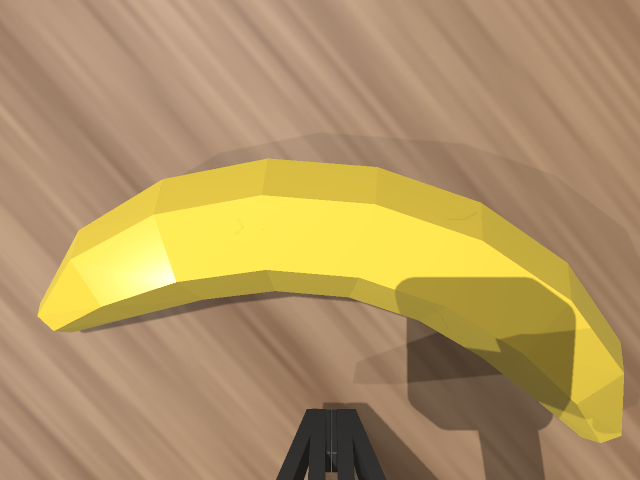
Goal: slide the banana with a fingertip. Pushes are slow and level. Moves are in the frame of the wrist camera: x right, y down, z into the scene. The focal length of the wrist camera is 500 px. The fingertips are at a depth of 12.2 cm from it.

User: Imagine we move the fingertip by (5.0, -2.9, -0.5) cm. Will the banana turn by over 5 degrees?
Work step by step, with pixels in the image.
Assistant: The push goes from (331, 418) to (546, 303).
In the image, it goes mostly right.
The center of mass is at (354, 270).
The push's line passes below the center of mass.
Pushing right, below the center of mass, turns it counterclockwise.
Answer: Yes
